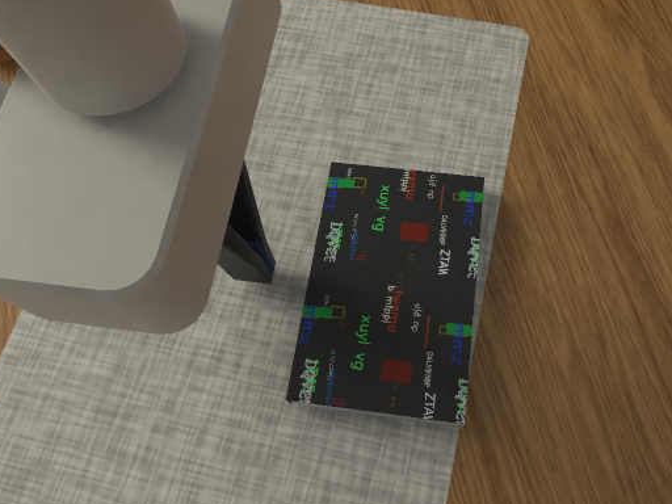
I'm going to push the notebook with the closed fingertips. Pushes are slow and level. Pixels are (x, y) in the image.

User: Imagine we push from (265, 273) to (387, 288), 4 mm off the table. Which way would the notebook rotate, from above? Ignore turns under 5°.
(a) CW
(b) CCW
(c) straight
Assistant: c
